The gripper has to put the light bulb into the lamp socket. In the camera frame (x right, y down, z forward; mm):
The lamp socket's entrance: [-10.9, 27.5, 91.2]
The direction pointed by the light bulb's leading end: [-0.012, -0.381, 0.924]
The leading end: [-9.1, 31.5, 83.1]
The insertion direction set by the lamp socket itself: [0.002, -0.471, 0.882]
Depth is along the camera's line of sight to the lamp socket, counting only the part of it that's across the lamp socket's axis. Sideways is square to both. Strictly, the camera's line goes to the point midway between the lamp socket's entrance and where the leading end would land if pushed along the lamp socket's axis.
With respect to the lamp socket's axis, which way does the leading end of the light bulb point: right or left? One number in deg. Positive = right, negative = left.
0.0
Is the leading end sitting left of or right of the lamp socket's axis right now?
Right
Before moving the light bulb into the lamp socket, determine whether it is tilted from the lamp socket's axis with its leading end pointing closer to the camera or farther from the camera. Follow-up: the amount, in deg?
5.8 degrees farther
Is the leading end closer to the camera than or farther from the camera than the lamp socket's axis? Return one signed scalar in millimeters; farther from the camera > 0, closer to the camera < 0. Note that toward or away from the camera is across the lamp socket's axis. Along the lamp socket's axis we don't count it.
-0.5
